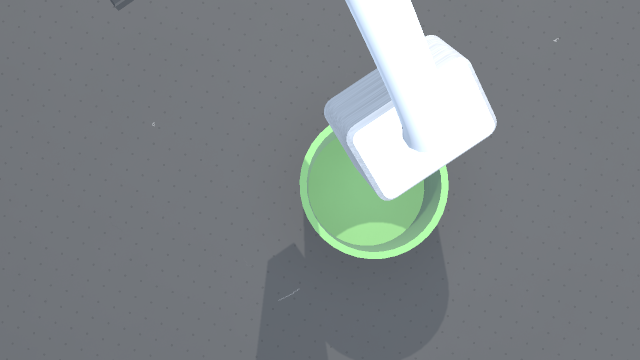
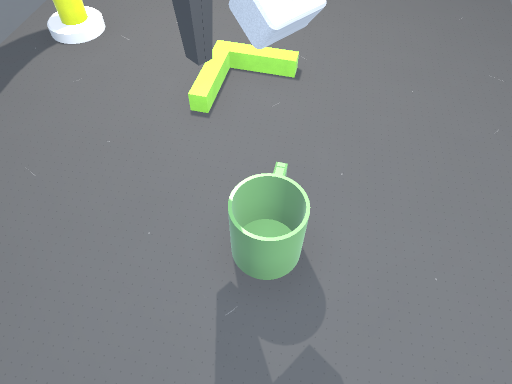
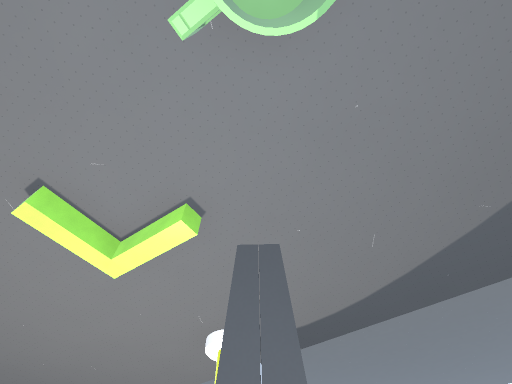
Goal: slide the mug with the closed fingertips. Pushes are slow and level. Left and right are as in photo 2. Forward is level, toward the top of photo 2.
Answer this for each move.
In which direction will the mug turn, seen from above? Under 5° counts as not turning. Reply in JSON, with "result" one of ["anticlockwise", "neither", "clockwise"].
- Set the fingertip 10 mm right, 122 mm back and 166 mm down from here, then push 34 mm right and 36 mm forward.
{"result": "neither"}
